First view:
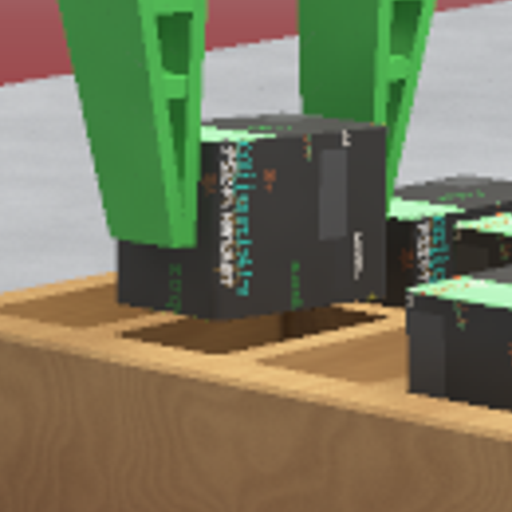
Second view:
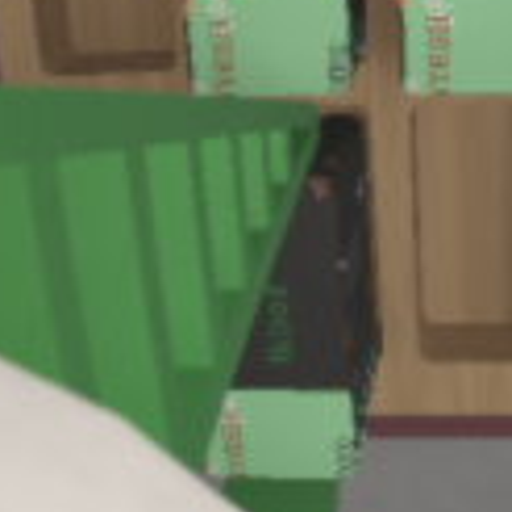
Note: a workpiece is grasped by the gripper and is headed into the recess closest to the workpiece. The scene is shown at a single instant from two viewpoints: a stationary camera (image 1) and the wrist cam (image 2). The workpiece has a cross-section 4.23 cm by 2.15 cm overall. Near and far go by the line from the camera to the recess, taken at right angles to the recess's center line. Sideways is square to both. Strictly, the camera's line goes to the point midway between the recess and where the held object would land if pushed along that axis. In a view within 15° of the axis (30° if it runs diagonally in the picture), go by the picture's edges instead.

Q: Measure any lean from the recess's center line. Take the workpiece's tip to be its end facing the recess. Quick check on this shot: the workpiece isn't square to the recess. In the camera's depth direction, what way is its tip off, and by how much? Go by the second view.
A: Away from the camera, 2.3°
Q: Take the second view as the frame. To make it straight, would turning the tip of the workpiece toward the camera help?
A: Yes
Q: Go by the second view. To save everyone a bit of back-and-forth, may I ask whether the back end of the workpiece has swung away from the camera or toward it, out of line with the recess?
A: Toward
